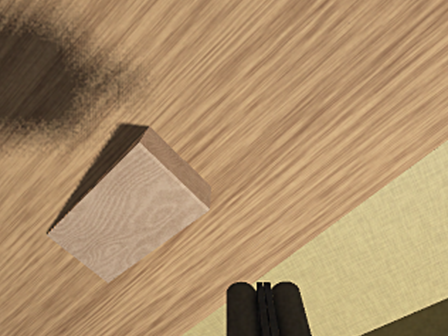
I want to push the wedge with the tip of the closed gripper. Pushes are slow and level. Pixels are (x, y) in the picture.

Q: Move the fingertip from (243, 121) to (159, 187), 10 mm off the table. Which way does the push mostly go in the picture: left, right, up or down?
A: left

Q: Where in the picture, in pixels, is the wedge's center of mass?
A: (138, 203)

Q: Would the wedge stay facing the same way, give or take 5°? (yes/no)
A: yes
